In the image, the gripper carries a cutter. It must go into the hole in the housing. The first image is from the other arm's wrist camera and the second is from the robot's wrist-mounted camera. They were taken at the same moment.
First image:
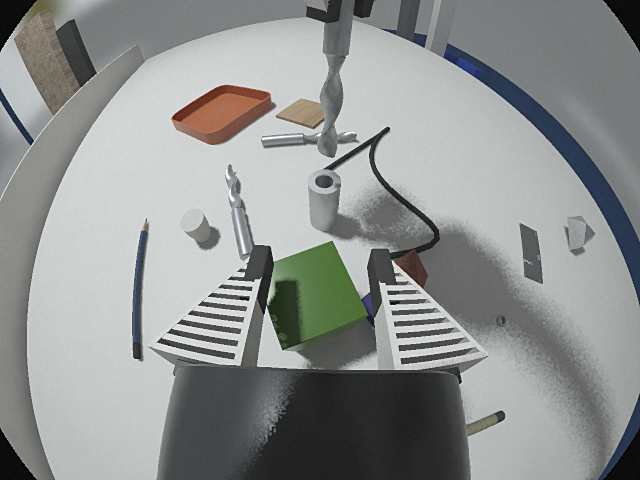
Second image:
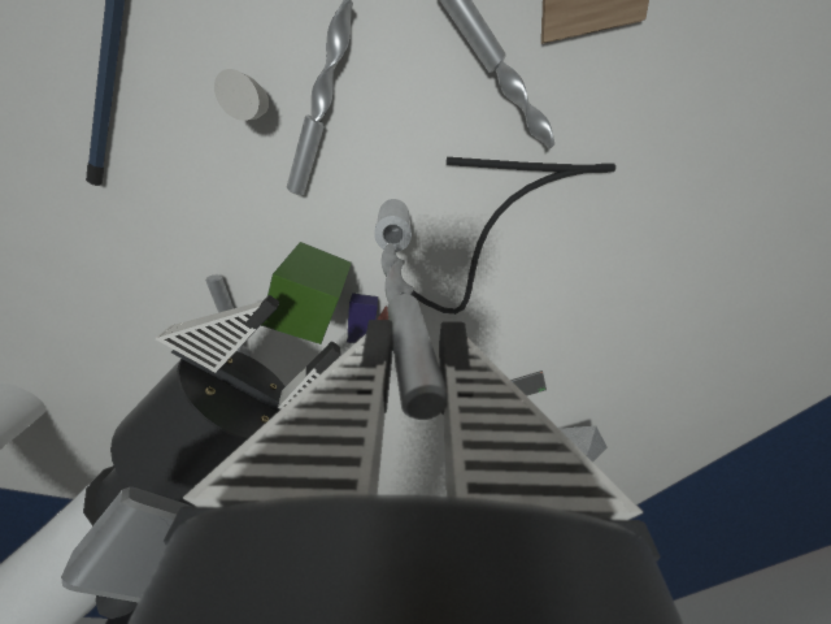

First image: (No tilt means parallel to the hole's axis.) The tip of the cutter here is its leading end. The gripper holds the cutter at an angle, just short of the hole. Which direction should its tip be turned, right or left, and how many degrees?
Right, 3 degrees
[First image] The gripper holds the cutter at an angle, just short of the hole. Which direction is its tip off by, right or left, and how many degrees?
Left, 3 degrees
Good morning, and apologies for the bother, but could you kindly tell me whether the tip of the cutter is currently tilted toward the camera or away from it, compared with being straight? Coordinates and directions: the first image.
Toward
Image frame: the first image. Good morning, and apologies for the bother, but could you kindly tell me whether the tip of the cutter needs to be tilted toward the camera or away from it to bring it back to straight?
Away
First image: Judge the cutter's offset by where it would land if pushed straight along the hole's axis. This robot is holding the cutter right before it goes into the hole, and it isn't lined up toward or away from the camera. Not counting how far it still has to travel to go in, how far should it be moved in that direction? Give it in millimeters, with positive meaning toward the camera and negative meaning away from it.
-1.7 mm
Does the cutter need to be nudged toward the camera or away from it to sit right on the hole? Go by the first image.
Away from it
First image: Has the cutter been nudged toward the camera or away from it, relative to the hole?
Toward it
